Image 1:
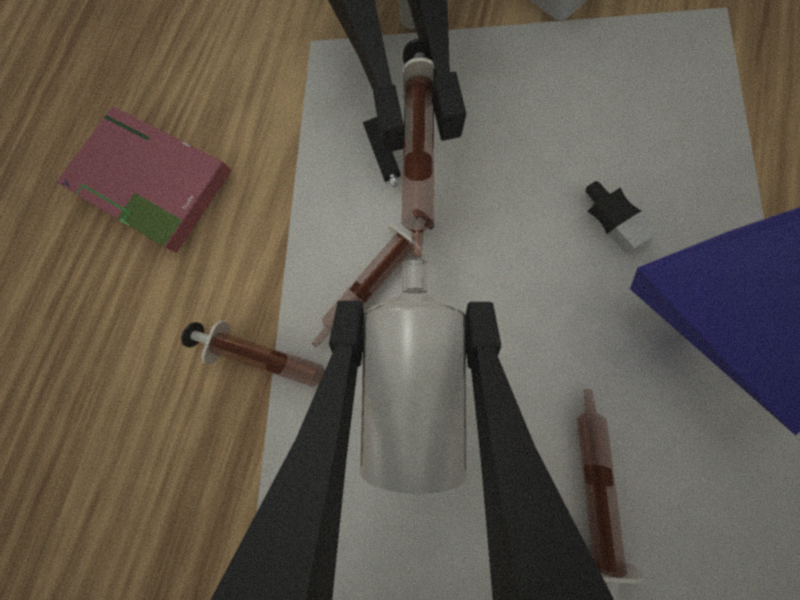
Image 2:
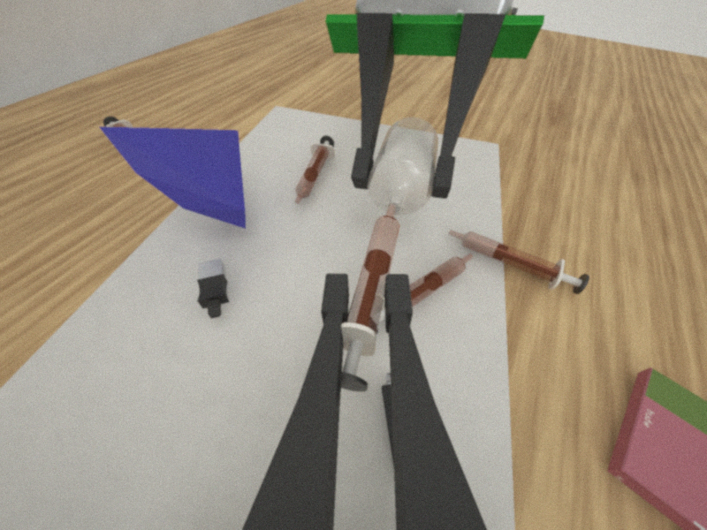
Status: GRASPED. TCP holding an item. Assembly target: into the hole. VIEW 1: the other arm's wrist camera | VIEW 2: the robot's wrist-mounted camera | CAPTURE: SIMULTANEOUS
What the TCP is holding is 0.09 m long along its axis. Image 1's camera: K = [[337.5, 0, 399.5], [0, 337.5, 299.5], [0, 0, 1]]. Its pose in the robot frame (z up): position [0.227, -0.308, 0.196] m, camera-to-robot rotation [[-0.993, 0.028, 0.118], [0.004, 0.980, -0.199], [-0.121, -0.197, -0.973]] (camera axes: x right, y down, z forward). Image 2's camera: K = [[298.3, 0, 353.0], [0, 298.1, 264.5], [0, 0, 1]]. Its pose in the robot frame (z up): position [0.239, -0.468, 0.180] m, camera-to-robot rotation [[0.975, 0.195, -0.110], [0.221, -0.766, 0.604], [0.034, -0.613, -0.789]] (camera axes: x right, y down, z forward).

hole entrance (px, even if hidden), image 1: [414, 262]
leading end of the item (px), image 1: [417, 256]
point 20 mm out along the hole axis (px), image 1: [415, 210]
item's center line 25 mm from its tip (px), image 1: [417, 194]
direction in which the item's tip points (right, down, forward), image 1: [-0.02, 0.98, -0.22]
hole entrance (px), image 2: [393, 209]
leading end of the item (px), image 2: [392, 207]
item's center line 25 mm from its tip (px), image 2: [382, 242]
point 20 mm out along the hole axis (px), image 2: [387, 233]
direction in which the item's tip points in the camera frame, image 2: [0.25, -0.77, 0.59]
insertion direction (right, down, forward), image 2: [0.24, -0.72, 0.65]
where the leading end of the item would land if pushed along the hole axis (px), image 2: [392, 205]
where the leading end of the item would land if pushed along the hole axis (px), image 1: [417, 260]

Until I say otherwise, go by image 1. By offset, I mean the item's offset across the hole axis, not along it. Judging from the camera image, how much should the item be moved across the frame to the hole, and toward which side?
1 mm toward the left

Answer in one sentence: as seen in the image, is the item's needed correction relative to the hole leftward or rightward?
Its needed correction is leftward.

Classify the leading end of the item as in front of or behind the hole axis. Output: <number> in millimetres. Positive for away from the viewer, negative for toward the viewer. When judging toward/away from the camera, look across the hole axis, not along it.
-2

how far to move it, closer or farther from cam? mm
farther, 2 mm

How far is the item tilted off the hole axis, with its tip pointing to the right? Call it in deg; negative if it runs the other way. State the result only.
-0.3

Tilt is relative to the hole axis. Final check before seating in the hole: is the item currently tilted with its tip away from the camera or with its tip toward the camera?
It is tilted with its tip 5.1° toward the camera.

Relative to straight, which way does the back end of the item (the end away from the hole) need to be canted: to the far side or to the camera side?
Camera side

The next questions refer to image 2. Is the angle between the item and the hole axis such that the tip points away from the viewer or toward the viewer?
toward

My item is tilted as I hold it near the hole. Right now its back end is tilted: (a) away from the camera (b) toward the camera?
a
